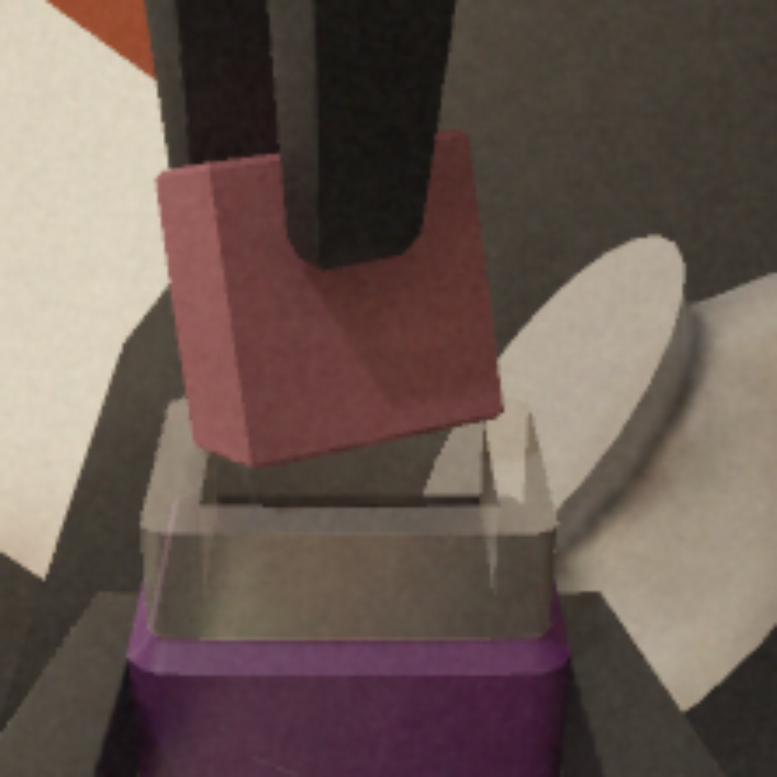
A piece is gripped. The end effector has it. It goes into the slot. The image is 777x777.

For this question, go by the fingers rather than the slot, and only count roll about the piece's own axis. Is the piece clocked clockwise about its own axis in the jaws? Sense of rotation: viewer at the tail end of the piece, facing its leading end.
Yes
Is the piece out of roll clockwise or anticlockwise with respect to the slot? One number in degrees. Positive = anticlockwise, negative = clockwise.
+24
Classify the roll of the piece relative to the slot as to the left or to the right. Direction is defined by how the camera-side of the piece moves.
Right
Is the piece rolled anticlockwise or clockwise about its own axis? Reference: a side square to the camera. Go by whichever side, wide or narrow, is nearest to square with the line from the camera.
Anticlockwise
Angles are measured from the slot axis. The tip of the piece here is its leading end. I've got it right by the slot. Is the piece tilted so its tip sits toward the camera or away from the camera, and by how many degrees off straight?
Tip toward the camera, 16°
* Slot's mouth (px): (348, 460)
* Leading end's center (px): (346, 434)
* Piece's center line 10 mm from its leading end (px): (327, 296)
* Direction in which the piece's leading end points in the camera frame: [0.14, 0.98, 0.11]
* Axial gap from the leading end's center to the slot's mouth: 2.0 mm
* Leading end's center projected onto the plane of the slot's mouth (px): (346, 460)
